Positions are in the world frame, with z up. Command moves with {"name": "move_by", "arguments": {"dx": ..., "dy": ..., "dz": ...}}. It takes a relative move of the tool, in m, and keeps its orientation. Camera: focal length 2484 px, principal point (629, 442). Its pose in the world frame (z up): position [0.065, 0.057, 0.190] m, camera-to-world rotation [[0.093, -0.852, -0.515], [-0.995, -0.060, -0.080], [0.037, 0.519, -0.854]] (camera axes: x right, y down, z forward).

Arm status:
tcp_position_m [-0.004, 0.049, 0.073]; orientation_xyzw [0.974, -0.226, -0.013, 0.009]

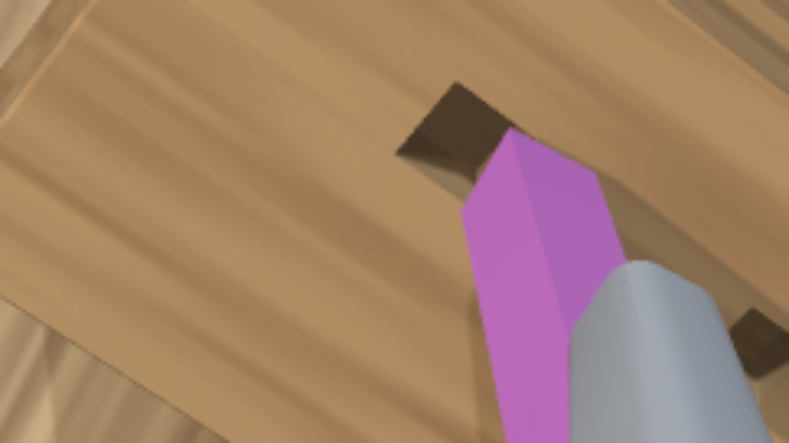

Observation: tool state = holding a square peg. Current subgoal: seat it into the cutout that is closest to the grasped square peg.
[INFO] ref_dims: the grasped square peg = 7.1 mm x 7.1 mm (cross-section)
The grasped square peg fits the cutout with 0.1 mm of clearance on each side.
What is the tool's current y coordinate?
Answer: 0.049

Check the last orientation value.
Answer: [0.974, -0.226, -0.013, 0.009]
